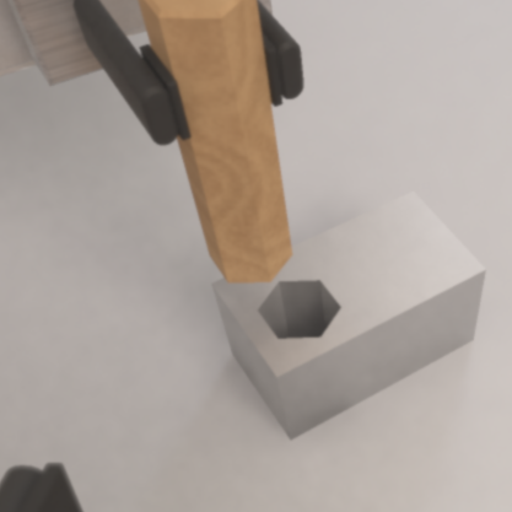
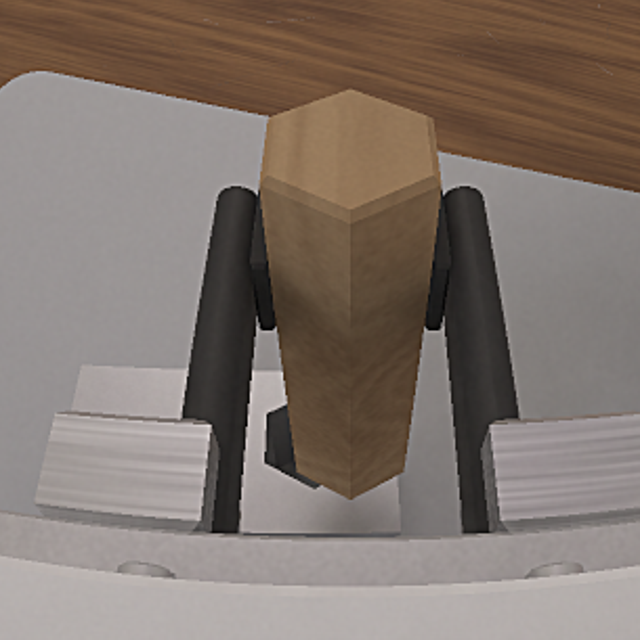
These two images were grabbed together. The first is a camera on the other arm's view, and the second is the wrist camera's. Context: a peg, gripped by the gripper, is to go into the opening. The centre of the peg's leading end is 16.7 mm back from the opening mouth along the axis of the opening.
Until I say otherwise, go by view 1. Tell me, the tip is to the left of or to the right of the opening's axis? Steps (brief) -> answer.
Tip at [251, 257], opening at [299, 308]
Gap along the axis ≈ 16.7 mm
Pushed straight in, it lands at [260, 295]
Its miss has a component of 36.6 px to the left
Scale that way ≈ 3.39 px/mm
Offset = 36.6 / 3.39 = 10.8 mm
So: Left
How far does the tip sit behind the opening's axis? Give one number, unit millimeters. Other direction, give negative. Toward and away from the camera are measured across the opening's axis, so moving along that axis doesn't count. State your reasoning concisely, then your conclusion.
View 1: tip at [251, 257], opening at [299, 308]
View 2: tip at [350, 447], opening at [314, 438]
Let g be the gap along the axis, d the offset away from view 1's camera, and s the offset to the right in view 1
s ≈ -10.8 mm
In view 1 it looks 15.7 mm out along the axis: 0.62 g + 0.78 d + 0.03 s = 15.7
In view 2 it looks -2.5 mm out along the axis: 0.45 g - 0.81 d + 0.39 s = -2.5
Solving: g = 16.8 mm, d = 7.2 mm
So: 7.2
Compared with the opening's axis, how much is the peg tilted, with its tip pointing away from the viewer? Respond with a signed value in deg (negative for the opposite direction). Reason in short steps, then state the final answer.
Tip at [251, 257]
50 mm back along its center line: [219, 104]
If it were straight, that would be at [218, 104]
The difference has a component of 0.2 px away from the viewer
At about 2.93 px/mm, that's 0.2 / 2.93 = 0.1 mm
Its top leans asin(0.1 / 50) = 0° that way
So: 0
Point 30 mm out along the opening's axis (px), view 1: [288, 237]
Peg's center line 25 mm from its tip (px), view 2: [350, 383]
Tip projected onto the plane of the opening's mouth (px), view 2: [350, 481]
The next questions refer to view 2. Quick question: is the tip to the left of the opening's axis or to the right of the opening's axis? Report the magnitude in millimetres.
7.2 mm right
